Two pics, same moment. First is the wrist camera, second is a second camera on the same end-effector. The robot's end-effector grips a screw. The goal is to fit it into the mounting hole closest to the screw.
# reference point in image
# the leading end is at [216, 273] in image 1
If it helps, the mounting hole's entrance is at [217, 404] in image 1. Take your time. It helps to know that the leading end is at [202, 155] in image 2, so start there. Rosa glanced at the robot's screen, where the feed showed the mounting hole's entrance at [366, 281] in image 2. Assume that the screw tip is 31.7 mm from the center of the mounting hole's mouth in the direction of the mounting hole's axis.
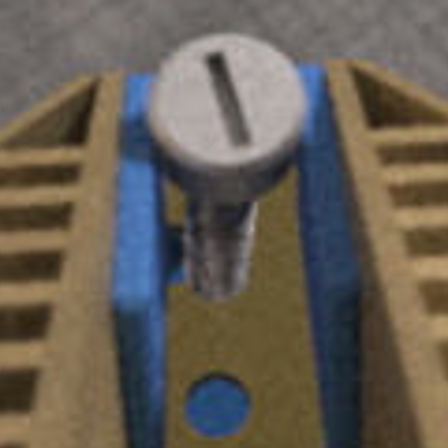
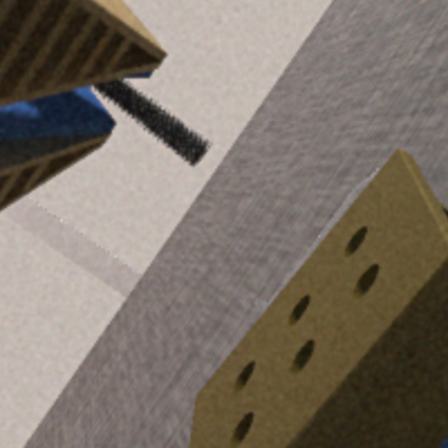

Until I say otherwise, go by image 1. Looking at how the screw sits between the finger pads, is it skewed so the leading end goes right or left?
left
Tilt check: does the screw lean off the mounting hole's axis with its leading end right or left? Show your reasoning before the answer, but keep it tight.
Leading end at [216, 273]
30 mm back along its center line: [227, 101]
If it were straight, that would be at [212, 104]
The difference has a component of 14.6 px right
At about 16.73 px/mm, that's 14.6 / 16.73 = 0.9 mm
Its rear end leans asin(0.9 / 30) = 2° that way, so its leading end points left
=> left
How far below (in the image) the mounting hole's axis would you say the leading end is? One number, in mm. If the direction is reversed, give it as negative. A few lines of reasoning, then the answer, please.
Leading end at [216, 273], mounting hole at [217, 404]
Gap along the axis ≈ 31.7 mm
Pushed straight in, it lands at [219, 384]
Its miss has a component of 19.8 px up in the image
Scale that way ≈ 10.31 px/mm
Offset = 19.8 / 10.31 = 1.9 mm
=> -1.9
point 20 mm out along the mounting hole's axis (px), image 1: [215, 342]
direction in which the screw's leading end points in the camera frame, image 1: [-0.07, 0.48, 0.87]
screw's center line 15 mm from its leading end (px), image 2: [122, 94]
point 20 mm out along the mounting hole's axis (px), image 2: [261, 207]
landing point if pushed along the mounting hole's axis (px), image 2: [367, 273]
